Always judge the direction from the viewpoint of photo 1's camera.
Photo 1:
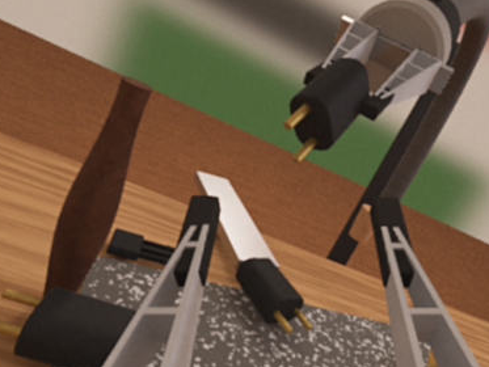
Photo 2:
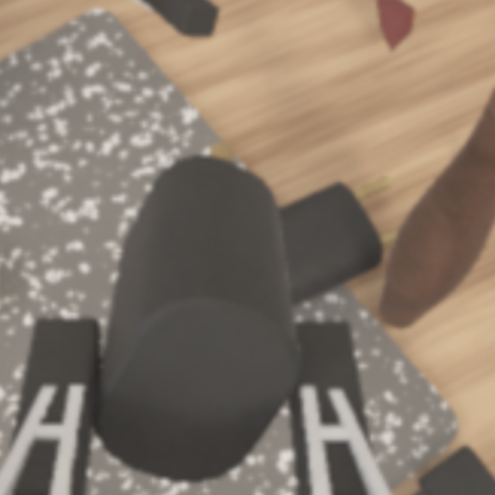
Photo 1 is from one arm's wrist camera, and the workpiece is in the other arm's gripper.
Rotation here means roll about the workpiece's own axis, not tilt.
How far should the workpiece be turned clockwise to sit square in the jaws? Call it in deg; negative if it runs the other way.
+25
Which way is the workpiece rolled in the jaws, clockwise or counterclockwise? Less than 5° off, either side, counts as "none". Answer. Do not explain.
counterclockwise
